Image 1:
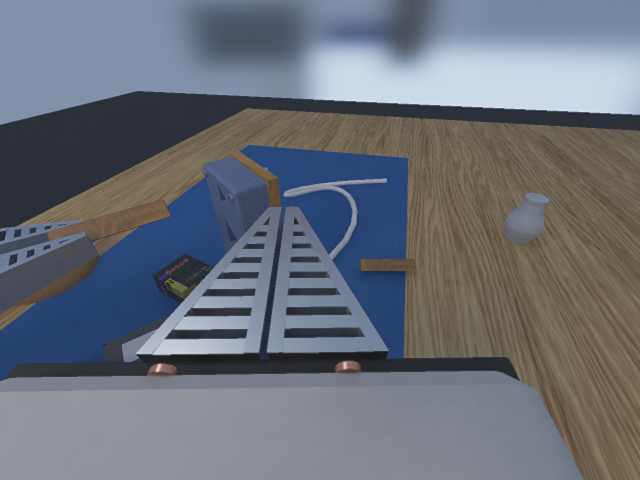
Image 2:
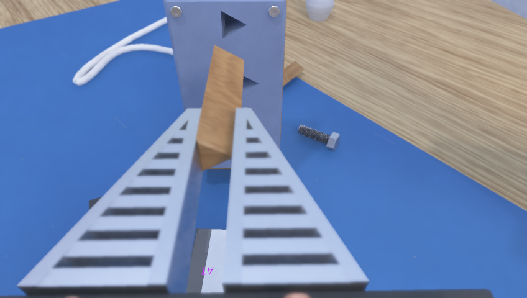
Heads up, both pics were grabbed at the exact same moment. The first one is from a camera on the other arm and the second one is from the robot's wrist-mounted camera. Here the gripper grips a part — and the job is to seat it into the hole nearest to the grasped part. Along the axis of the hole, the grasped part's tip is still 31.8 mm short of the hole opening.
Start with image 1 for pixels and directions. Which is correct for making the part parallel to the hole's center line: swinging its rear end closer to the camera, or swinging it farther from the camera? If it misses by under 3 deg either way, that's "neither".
neither
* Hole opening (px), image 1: (221, 194)
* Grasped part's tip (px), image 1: (168, 210)
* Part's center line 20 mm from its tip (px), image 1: (130, 222)
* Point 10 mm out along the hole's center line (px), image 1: (205, 199)
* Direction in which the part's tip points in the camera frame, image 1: [0.80, -0.37, 0.47]
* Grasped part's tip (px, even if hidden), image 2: (225, 59)
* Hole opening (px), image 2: (230, 25)
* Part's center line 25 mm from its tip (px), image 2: (220, 96)
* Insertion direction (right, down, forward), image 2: [-0.01, -0.68, 0.74]
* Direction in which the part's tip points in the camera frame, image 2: [-0.01, -0.68, 0.74]
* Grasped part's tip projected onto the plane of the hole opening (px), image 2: (230, 25)
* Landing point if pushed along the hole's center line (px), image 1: (221, 194)
